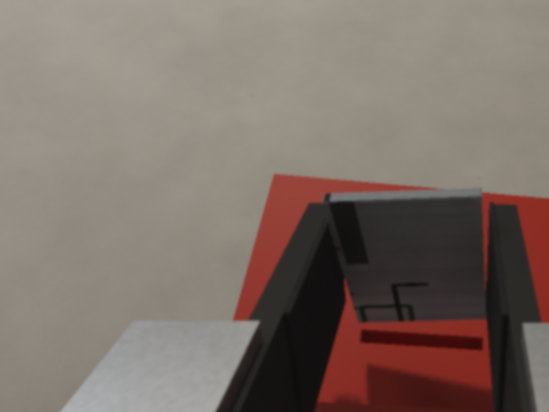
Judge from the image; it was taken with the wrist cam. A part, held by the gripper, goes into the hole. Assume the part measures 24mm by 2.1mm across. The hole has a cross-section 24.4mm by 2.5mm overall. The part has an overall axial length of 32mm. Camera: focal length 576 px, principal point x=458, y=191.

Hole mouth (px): x=422, y=340
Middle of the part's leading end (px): x=422, y=317
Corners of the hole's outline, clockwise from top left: x=361, y=330, x=483, y=338, x=483, y=350, x=360, y=342
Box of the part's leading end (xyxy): [358, 310, 486, 323]
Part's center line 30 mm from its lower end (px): x=403, y=204
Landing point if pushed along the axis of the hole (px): x=419, y=336
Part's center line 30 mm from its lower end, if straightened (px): x=437, y=226
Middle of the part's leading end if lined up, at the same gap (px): x=426, y=320

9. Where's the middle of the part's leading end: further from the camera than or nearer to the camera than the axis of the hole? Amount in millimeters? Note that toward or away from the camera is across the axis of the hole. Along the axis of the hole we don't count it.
Further, 1 mm

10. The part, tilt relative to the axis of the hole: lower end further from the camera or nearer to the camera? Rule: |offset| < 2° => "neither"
Nearer

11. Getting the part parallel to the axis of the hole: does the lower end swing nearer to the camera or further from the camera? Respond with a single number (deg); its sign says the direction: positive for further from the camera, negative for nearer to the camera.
7

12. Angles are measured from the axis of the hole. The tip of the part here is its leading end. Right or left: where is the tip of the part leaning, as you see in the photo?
right

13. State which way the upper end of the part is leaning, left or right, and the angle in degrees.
Left, 11 degrees
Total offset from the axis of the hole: 1 mm
